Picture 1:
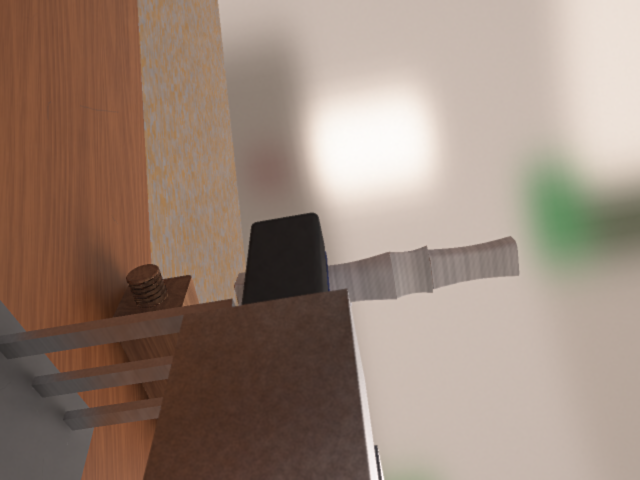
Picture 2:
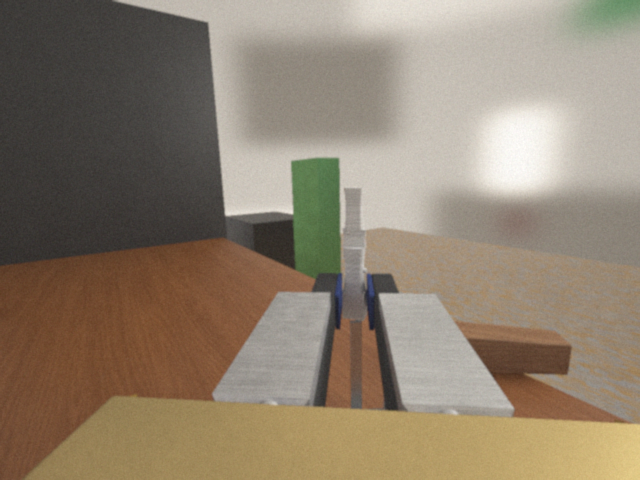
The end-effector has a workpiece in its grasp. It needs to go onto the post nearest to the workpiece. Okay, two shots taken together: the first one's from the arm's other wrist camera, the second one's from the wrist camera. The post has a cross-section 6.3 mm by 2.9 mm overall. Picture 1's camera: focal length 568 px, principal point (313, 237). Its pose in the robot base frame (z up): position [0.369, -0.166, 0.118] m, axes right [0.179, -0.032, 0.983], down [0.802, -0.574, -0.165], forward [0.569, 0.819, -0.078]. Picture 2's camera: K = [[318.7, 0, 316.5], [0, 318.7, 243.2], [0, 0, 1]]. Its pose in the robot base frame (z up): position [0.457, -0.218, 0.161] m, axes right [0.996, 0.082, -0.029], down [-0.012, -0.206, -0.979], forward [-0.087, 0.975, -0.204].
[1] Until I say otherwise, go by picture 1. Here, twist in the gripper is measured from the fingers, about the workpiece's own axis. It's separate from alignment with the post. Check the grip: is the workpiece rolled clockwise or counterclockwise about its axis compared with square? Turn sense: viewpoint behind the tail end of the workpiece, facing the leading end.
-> clockwise

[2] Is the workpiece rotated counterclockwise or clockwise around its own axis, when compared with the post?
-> clockwise

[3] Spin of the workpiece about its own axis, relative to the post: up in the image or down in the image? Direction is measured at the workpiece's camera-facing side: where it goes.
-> up

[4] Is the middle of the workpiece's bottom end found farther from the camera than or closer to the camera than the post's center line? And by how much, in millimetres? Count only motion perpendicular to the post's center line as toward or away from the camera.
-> 2 mm farther

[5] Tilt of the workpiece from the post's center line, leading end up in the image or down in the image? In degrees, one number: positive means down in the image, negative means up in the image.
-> 0.0
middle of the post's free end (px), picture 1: (235, 310)
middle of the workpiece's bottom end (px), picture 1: (241, 299)
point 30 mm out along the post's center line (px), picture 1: (352, 292)
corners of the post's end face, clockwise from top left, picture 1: (232, 298), (239, 314), (238, 323), (232, 307)
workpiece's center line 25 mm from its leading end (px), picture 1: (336, 284)
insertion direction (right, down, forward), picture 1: [-0.98, 0.16, 0.08]
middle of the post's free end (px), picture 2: (355, 321)
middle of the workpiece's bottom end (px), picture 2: (354, 316)
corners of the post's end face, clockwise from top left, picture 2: (349, 320), (361, 319), (362, 322), (350, 322)
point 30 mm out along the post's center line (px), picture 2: (355, 267)
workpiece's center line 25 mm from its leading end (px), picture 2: (354, 272)
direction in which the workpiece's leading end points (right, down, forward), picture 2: [0.03, 0.98, 0.20]
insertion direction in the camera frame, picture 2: [0.03, 0.98, 0.20]
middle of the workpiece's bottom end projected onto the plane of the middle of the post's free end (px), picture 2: (354, 318)
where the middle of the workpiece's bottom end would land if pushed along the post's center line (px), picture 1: (236, 300)

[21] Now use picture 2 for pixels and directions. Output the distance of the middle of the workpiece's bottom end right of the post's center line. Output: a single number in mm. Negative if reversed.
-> -1
